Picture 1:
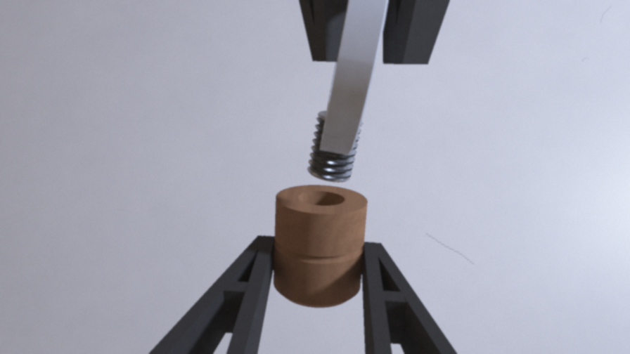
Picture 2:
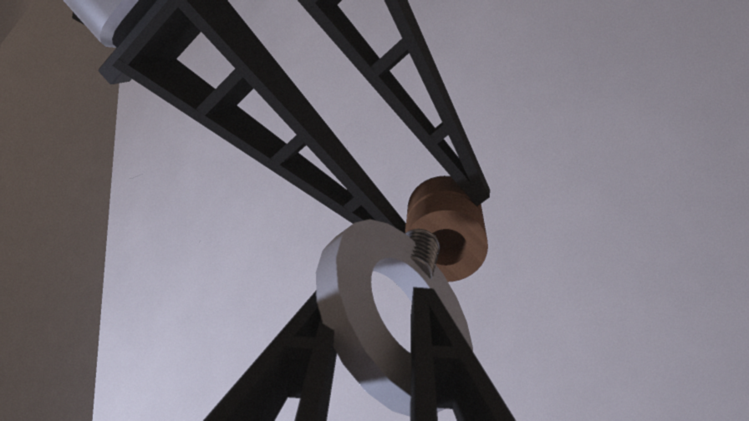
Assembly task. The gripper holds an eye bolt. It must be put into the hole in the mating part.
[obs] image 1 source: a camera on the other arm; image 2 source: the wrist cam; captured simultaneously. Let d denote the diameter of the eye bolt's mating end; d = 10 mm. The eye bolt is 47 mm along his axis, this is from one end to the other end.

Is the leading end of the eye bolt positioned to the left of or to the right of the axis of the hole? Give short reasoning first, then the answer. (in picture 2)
Leading end at (420, 244), hole at (445, 247)
Gap along the axis ≈ 8.3 mm
Pushed straight in, it lands at (420, 228)
Its miss has a component of 25.0 px left
Scale that way ≈ 3.84 px/mm
Offset = 25.0 / 3.84 = 6.5 mm
Answer: left
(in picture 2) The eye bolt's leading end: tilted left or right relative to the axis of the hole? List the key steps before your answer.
Leading end at (420, 244)
30 mm back along its center line: (396, 323)
If it were straight, that would be at (417, 320)
The difference has a component of 21.3 px left
At about 4.98 px/mm, that's 21.3 / 4.98 = 4.3 mm
Its tail end leans asin(4.3 / 30) = 8° that way, so its leading end points right
Answer: right
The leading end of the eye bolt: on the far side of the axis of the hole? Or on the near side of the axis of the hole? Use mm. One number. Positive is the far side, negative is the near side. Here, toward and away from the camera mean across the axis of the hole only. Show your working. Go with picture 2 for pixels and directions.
Picture 2: leading end at (420, 244), hole at (445, 247)
Picture 1: leading end at (328, 174), hole at (321, 198)
Let g be the gap along the axis, d the offset away from picture 2's camera, and s the offset to the right in picture 2
s ≈ -6.5 mm
In picture 2 it looks -0.9 mm out along the axis: 0.51 g + 0.86 d + 0.04 s = -0.9
In picture 1 it looks 5.2 mm out along the axis: 0.95 g + 0.24 d + 0.2 s = 5.2
Solving: g = 8.3 mm, d = -5.6 mm
Answer: -5.6
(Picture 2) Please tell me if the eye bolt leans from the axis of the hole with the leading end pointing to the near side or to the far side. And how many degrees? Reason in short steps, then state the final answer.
Leading end at (420, 244)
30 mm back along its center line: (396, 323)
If it were straight, that would be at (417, 320)
The difference has a component of 4.3 px to the far side
At about 4.0 px/mm, that's 4.3 / 4.0 = 1.1 mm
Its tail end leans asin(1.1 / 30) = 2° that way, so its leading end points to the near side
Answer: near side, 2 deg
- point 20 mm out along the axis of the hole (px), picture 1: (326, 114)
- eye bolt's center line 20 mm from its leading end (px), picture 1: (347, 83)
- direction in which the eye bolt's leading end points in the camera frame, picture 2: [0.22, -0.48, 0.85]
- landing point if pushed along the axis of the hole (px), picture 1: (326, 210)
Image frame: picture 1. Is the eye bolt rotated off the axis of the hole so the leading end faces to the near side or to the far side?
far side
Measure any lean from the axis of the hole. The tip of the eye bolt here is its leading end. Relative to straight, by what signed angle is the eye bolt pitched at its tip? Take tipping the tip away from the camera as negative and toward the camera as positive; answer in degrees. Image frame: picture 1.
-4°
